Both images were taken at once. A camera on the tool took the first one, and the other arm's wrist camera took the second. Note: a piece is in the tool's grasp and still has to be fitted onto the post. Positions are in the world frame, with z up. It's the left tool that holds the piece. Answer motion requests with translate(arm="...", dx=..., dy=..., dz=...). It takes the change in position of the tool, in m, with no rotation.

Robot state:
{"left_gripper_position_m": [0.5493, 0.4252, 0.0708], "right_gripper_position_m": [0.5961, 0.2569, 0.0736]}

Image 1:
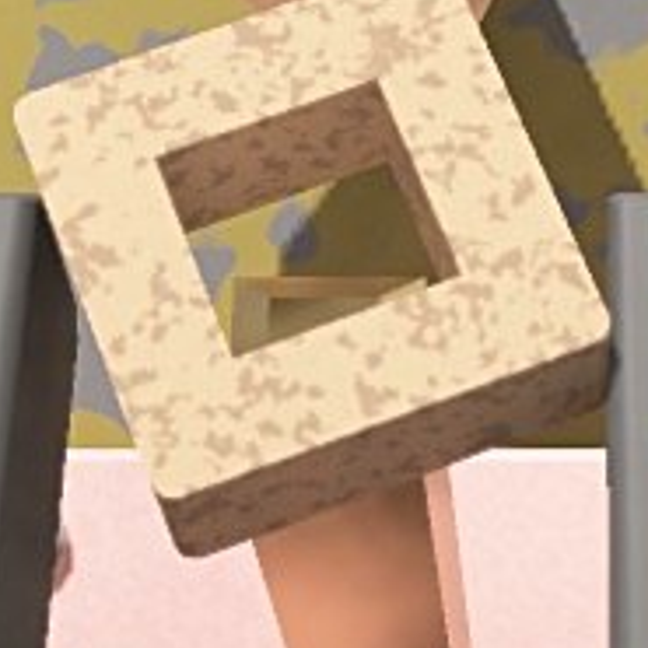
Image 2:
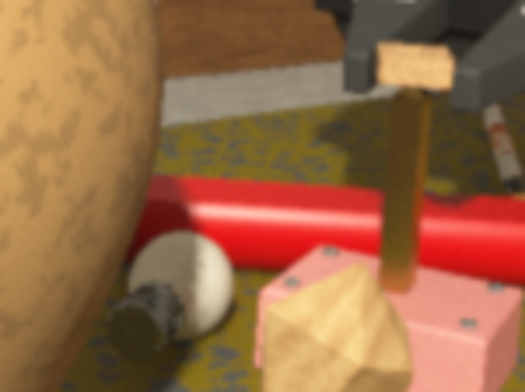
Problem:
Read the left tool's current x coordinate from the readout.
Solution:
0.5493
